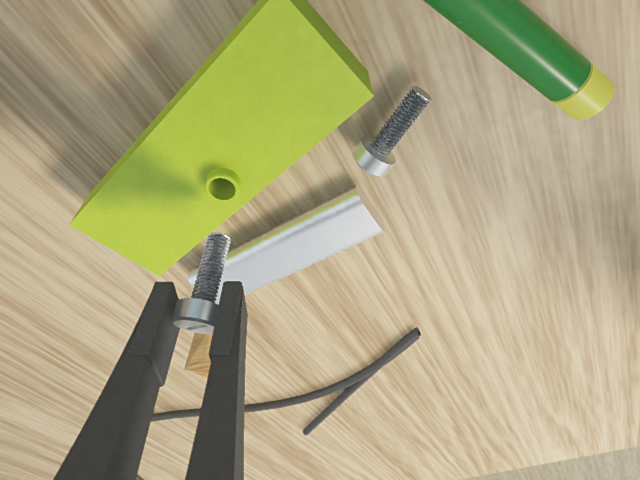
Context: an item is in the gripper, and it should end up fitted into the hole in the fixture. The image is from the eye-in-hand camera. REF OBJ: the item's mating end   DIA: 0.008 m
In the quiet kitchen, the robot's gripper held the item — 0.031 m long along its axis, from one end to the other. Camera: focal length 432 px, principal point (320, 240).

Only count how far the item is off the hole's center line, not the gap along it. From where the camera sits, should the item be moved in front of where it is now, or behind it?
in front

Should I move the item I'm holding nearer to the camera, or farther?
I should move it nearer.

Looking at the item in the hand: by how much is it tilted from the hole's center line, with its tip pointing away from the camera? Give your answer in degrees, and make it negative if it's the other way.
-21

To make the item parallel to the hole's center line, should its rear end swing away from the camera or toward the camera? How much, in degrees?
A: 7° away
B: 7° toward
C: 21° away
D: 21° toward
D

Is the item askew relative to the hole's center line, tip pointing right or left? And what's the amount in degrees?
Right, 1°
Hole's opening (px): (222, 189)
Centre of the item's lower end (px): (219, 237)
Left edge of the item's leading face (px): (208, 234)
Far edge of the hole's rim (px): (219, 199)
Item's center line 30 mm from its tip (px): (197, 323)
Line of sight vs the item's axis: 64°
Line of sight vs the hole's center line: 37°
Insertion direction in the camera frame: [-0.01, -0.67, 0.74]
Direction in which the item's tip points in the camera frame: [0.12, -0.88, 0.47]
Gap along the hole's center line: 12 mm
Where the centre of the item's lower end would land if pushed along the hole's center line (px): (224, 215)
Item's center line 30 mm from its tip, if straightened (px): (202, 307)
